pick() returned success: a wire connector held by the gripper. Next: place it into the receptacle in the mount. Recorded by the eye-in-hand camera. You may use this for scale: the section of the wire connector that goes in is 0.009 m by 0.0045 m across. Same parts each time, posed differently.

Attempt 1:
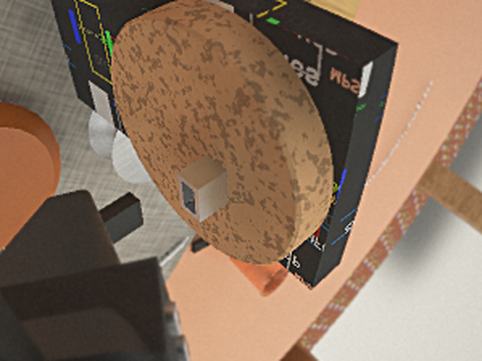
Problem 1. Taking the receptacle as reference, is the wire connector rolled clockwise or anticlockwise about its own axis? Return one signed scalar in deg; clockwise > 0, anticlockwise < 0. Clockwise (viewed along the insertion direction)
-2
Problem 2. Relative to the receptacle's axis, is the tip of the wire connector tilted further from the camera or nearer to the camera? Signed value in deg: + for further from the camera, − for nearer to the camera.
+3
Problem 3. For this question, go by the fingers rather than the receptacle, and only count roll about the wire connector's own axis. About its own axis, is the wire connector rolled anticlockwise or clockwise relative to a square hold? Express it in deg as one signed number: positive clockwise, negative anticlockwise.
+9
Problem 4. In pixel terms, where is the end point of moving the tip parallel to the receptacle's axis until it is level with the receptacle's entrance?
[174, 183]

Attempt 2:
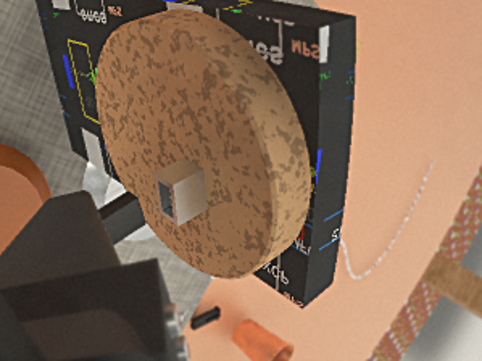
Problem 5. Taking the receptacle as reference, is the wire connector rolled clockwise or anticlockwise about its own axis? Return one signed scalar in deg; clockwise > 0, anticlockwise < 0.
0
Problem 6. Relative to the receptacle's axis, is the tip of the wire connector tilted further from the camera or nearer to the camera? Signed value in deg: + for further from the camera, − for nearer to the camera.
-6
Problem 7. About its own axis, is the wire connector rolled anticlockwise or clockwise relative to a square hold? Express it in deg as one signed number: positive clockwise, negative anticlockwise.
0
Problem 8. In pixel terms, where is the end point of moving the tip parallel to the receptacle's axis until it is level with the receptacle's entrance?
[158, 195]

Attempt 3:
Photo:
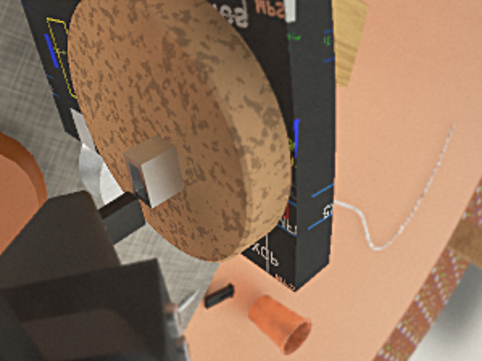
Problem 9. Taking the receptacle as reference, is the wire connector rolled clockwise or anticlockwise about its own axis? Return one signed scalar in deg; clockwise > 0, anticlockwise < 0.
0
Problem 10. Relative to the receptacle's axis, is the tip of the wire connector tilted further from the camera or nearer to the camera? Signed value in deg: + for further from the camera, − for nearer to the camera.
-2
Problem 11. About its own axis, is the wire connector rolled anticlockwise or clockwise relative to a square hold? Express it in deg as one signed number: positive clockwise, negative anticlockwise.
0
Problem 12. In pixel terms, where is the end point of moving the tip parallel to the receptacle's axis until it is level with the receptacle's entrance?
[138, 206]

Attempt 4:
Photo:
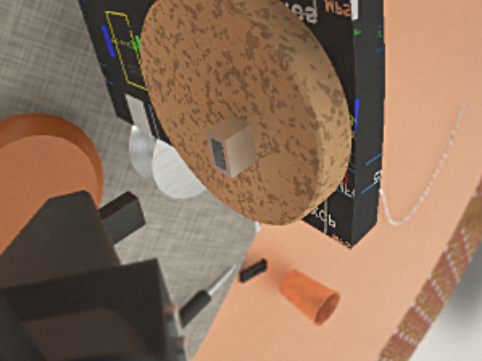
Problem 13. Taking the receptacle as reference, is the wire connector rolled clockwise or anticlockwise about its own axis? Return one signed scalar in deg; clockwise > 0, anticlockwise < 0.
0
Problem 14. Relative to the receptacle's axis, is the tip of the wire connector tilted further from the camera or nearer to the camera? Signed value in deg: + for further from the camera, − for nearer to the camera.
0
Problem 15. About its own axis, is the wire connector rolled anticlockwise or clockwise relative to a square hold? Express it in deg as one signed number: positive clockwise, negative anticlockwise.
0
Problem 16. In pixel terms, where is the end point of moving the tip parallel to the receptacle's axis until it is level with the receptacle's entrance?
[218, 154]

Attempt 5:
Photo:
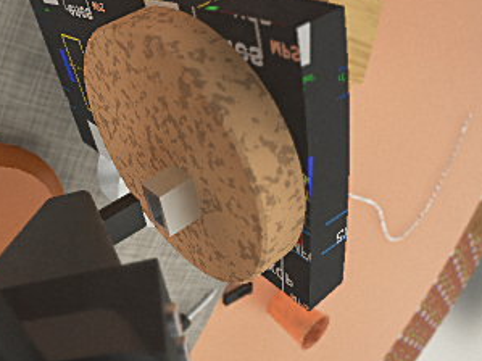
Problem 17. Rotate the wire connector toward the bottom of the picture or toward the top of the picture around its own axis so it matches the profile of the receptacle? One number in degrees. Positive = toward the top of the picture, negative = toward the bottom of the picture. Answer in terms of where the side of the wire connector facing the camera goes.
+2
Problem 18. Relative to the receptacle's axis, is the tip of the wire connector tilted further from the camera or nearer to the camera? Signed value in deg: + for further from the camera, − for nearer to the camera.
-2
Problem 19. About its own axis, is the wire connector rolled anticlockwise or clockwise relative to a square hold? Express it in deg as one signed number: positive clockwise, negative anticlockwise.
+2
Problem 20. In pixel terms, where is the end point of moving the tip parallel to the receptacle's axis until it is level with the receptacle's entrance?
[145, 204]

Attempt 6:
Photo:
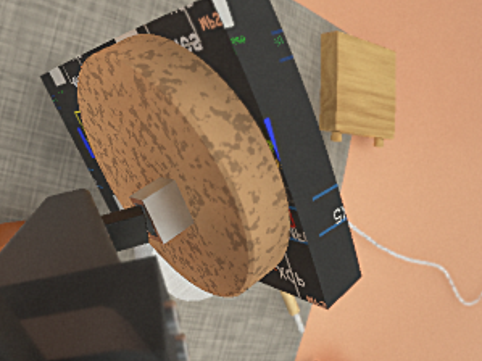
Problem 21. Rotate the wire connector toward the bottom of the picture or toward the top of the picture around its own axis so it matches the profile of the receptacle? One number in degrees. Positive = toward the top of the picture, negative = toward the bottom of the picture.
+21
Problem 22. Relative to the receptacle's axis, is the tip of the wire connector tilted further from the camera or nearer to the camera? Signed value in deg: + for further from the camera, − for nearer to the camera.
-10
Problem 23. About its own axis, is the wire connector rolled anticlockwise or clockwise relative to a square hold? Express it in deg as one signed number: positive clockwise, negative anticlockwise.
-1
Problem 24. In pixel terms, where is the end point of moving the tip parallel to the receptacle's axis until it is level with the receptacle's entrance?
[149, 221]
